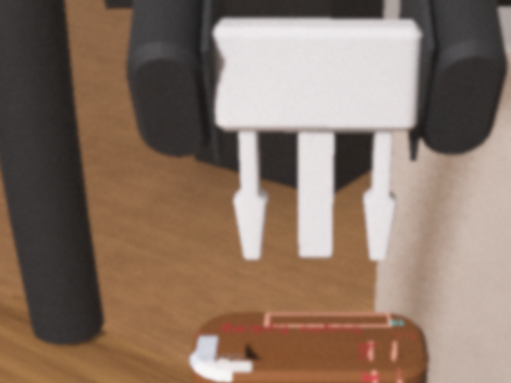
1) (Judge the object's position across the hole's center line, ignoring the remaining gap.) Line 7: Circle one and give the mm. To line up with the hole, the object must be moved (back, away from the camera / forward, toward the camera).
Forward, toward the camera, 3.5 mm
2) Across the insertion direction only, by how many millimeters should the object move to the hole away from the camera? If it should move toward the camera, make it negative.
-3.5 mm
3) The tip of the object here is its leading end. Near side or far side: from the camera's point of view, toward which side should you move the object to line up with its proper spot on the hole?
Near side
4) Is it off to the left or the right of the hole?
left
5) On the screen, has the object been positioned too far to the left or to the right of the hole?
It has been positioned too far to the left.
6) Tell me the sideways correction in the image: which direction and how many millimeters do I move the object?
Right, 1.3 mm
